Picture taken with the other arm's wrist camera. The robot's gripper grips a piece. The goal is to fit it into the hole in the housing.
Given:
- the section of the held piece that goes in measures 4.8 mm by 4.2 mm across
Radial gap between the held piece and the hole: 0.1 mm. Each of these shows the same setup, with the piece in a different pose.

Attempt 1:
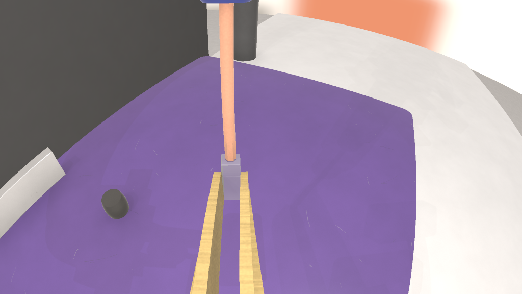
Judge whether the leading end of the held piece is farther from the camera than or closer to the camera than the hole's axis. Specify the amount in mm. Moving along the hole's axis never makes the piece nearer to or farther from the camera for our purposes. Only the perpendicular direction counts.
0.0 mm

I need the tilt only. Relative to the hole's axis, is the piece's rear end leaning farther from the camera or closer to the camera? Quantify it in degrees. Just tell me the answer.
0°

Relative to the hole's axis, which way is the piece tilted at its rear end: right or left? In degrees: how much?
0°
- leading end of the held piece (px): (230, 158)
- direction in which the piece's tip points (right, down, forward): [-0.04, 0.79, 0.61]

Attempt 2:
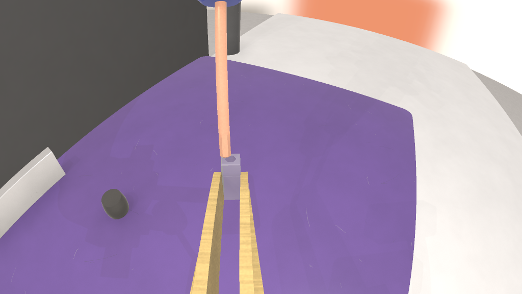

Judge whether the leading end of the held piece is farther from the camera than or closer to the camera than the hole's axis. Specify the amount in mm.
closer, 1.0 mm

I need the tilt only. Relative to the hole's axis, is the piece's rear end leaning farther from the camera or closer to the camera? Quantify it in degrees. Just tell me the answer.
farther, 21°

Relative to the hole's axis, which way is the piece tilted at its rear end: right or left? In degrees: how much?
0°
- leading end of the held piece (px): (225, 156)
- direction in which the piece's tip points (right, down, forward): [0.01, 0.96, 0.29]

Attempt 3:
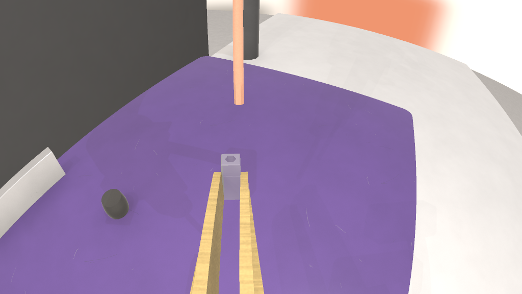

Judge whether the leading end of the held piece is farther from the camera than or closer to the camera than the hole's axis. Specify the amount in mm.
farther, 23.1 mm

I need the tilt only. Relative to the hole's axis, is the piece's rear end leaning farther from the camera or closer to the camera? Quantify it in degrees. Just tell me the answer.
farther, 13°

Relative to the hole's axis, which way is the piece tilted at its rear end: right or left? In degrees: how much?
left, 1°
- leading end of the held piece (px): (239, 104)
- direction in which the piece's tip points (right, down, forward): [-0.01, 0.91, 0.42]

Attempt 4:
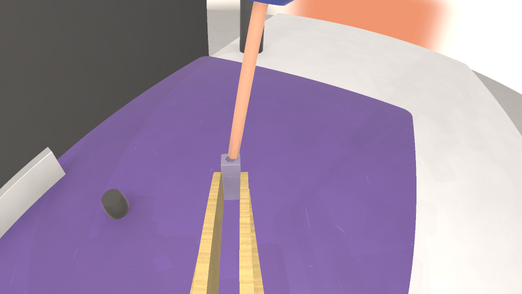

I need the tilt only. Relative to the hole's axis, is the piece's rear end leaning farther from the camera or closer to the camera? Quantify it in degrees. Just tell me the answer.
closer, 2°

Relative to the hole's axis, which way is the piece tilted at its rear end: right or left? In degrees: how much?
right, 9°
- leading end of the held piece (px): (233, 156)
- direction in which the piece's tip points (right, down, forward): [-0.20, 0.76, 0.61]

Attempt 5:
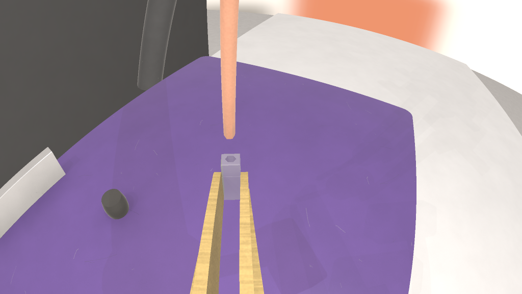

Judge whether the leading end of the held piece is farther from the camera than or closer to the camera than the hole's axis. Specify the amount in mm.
farther, 1.8 mm

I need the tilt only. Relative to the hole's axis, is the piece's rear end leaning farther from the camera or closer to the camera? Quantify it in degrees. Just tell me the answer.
closer, 21°

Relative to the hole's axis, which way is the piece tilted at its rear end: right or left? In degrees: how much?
right, 1°
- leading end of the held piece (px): (229, 135)
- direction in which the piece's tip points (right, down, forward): [-0.10, 0.52, 0.85]

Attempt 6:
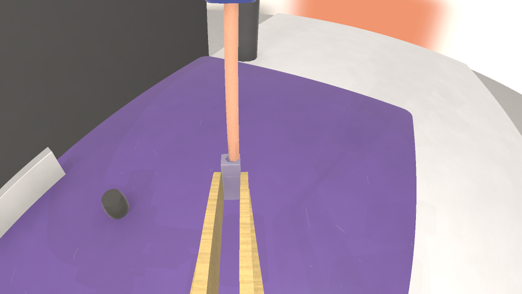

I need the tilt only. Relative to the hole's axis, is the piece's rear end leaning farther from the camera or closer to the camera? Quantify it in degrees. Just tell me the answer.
0°

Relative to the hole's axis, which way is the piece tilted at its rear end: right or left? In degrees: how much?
0°
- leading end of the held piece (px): (234, 158)
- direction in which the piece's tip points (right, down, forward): [-0.04, 0.79, 0.62]
